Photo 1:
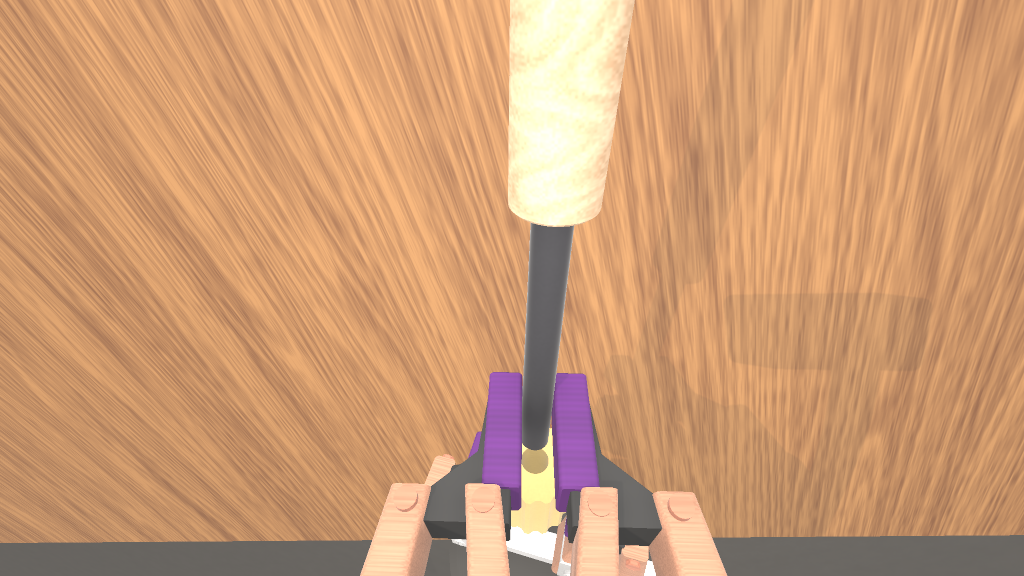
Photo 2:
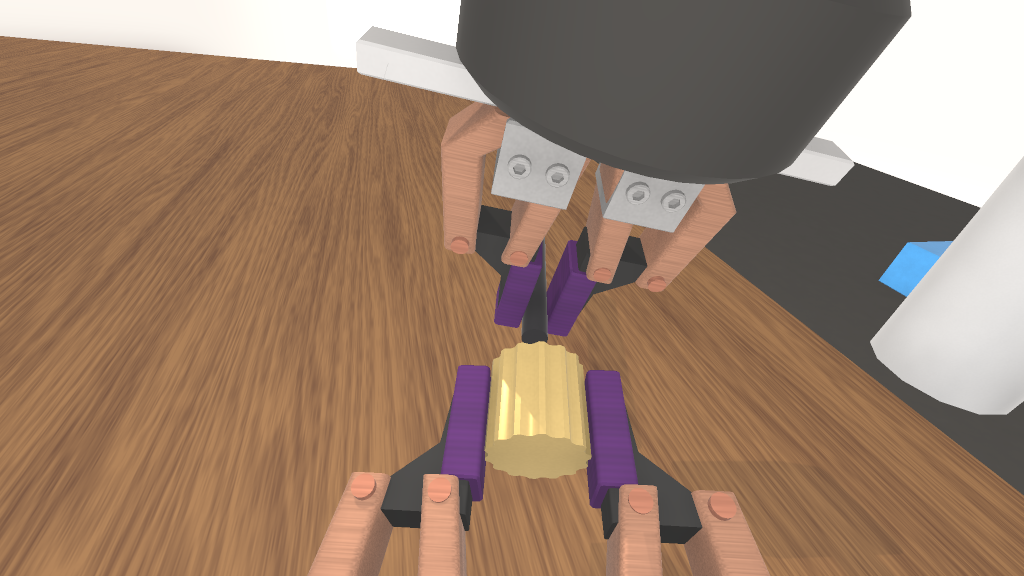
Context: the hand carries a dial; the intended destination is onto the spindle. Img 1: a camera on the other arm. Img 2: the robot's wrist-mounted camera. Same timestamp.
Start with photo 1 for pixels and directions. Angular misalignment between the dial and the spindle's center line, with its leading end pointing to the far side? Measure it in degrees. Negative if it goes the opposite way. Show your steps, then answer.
Leading end at [534, 460]
20 mm back along its center line: [533, 488]
If it were straight, that would be at [531, 494]
The difference has a component of 5.5 px to the far side
At about 3.12 px/mm, that's 5.5 / 3.12 = 1.8 mm
Its tail end leans asin(1.8 / 20) = 5° that way, so its leading end points to the near side
Answer: -5
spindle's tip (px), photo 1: [534, 437]
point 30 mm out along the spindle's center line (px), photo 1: [529, 492]
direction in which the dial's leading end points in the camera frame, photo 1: [-0.02, -0.74, -0.67]
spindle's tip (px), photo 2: [534, 338]
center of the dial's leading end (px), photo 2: [537, 369]
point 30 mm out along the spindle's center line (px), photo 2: [534, 433]
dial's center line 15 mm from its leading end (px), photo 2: [537, 422]
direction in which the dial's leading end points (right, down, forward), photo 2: [0.06, -0.70, 0.71]
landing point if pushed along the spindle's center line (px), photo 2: [537, 338]
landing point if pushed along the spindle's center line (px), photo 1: [536, 437]

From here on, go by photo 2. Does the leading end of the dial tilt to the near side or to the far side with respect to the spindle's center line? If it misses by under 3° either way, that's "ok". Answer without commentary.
near side
